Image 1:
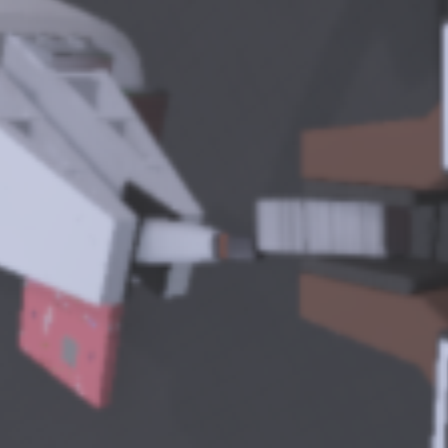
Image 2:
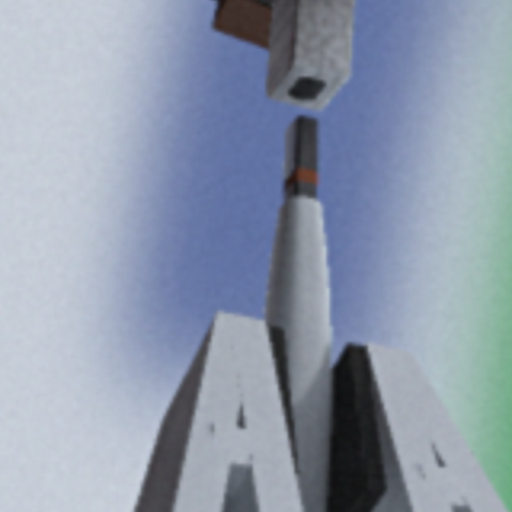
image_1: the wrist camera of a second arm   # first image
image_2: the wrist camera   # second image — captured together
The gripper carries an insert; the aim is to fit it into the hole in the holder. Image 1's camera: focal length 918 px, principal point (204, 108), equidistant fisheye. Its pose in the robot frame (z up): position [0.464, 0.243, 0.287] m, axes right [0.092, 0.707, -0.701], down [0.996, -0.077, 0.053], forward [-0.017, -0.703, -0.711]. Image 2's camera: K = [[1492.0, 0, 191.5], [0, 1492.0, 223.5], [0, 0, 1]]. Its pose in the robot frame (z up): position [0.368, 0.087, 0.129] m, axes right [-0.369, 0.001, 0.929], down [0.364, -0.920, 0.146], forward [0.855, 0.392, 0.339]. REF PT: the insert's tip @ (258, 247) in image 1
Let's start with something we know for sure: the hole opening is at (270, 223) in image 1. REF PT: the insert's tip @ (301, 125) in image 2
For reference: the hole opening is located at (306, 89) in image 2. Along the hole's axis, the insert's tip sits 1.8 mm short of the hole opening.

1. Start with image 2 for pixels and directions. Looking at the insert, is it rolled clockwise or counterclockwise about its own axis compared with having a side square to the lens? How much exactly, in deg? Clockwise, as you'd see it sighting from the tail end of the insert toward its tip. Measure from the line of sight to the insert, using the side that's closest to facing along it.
Unclear from this view: probably between 47° clockwise and 11° clockwise. A closer look or another angle would help.
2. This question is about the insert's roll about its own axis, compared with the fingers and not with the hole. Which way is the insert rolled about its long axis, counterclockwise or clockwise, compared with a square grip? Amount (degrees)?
Unclear from this view: somewhere between 28° clockwise and 9° counterclockwise. A closer look or another angle would help.
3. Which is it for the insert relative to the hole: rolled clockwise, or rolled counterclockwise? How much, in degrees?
Unclear from this view: somewhere between 21° clockwise and 16° counterclockwise. I'd look again from closer, or from another side.
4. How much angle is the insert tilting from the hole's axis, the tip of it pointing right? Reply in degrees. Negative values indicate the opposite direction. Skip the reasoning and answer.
-2
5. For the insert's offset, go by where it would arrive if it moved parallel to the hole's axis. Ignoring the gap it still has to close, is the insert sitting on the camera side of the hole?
No
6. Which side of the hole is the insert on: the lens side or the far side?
the far side
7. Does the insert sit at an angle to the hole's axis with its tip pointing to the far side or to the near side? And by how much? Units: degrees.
0°
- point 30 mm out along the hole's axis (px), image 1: (151, 219)
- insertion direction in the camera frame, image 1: [0.63, -0.07, -0.77]
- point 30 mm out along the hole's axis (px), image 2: (284, 391)
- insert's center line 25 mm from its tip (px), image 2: (295, 372)
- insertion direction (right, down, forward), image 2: [0.10, -0.90, 0.42]
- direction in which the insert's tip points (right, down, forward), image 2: [0.06, -0.91, 0.42]
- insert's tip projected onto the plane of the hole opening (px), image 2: (303, 108)
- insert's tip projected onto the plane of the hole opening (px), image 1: (266, 248)
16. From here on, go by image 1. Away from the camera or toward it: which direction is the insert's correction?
Away from the camera.
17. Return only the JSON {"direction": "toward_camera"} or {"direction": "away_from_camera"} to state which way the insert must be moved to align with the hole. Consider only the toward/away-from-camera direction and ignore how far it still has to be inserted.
{"direction": "away_from_camera"}
